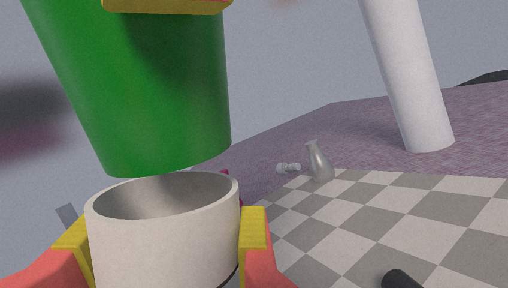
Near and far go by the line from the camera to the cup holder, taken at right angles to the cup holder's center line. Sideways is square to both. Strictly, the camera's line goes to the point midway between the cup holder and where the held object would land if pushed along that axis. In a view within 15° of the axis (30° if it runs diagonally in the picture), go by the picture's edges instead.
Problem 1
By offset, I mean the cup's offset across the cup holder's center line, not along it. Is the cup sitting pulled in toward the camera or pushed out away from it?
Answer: Pulled in toward the camera, 3.1 mm.
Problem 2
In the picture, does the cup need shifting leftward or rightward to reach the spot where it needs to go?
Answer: It needs shifting leftward.
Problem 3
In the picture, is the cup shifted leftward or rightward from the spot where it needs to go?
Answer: It's shifted rightward.
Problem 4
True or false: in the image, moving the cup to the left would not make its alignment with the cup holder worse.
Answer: True
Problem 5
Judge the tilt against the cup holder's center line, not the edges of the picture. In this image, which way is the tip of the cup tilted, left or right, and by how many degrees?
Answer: Right, 8 degrees
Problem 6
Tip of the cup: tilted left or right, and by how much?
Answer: Right by 8°
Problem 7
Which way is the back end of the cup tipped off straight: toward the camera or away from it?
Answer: The back end is tipped toward the camera.
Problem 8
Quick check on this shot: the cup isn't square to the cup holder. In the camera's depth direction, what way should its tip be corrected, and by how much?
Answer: Toward the camera, 5°
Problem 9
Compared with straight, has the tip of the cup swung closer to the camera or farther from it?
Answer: farther
